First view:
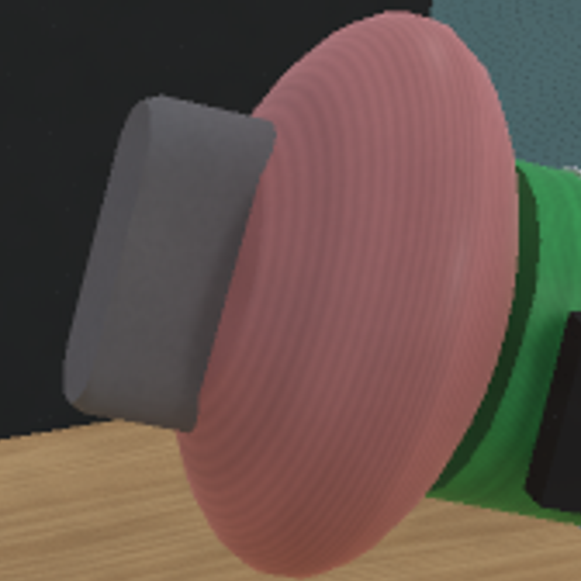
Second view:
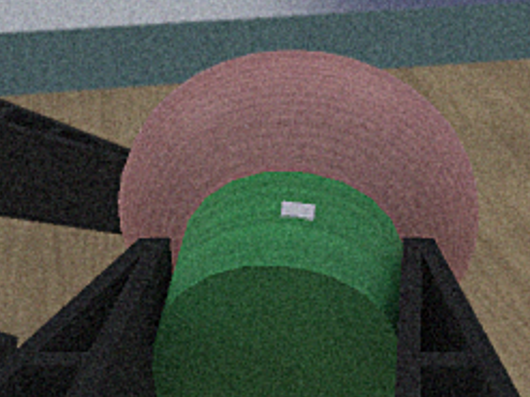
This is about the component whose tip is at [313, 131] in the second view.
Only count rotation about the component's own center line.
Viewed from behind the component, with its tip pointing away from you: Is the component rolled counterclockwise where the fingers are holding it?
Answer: no

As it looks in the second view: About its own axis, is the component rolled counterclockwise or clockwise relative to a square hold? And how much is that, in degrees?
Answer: 8.7° clockwise

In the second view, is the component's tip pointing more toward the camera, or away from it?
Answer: away

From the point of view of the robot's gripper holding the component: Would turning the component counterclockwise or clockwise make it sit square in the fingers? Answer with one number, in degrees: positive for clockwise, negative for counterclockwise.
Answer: -8.7
